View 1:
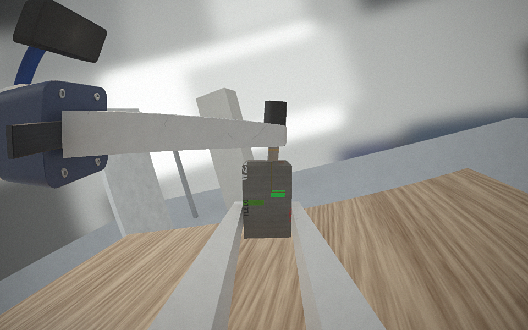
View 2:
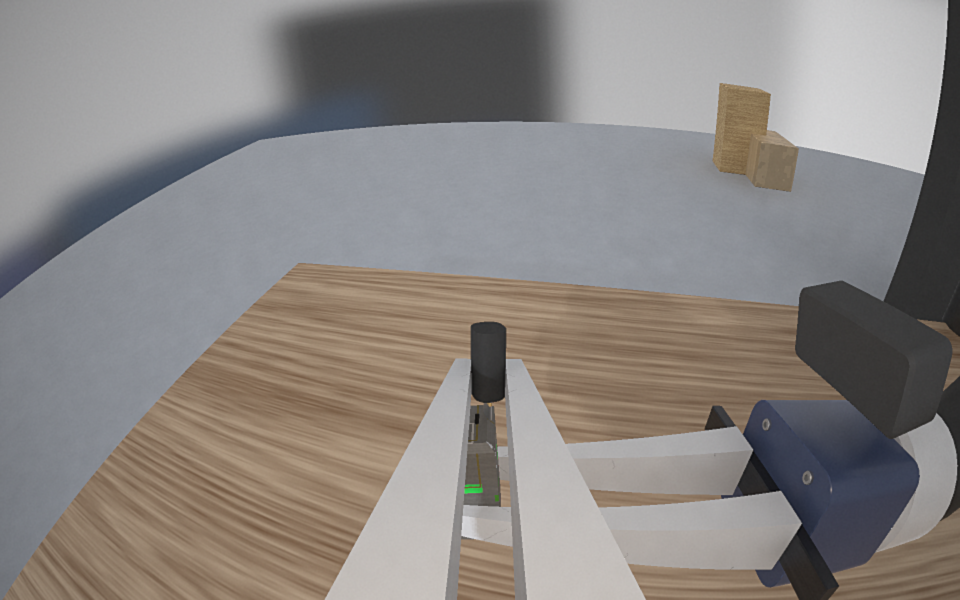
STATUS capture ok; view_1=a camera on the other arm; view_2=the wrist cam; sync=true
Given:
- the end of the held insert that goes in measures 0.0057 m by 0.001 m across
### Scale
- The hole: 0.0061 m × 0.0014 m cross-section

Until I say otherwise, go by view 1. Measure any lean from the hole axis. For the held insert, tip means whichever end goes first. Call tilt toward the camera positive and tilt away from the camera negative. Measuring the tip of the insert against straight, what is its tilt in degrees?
-4°

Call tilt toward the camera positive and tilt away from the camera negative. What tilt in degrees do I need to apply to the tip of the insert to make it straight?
+4°

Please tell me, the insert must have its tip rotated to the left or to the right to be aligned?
To the right.

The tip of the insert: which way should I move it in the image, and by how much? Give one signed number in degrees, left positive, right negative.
-3°

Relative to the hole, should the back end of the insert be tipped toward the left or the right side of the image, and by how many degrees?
Toward the left side, 3 degrees

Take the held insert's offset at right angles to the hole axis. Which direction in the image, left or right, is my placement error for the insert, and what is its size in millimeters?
Right, 1 mm

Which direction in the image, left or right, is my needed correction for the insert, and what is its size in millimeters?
Left, 1 mm

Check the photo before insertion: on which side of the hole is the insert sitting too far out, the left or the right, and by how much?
The right, 1 mm

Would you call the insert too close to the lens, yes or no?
Yes
